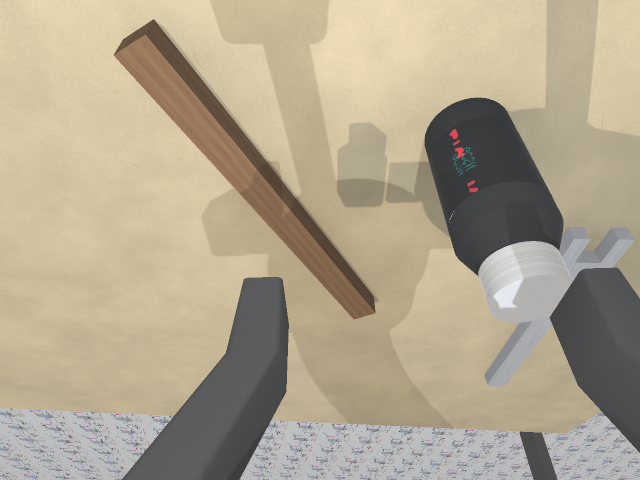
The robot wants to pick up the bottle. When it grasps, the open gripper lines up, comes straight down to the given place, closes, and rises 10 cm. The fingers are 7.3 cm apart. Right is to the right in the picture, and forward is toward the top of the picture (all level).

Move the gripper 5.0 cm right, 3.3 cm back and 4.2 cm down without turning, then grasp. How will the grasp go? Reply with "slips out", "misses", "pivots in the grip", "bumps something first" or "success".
success

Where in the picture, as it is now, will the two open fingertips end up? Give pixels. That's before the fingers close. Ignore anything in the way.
[425, 258] and [618, 253]
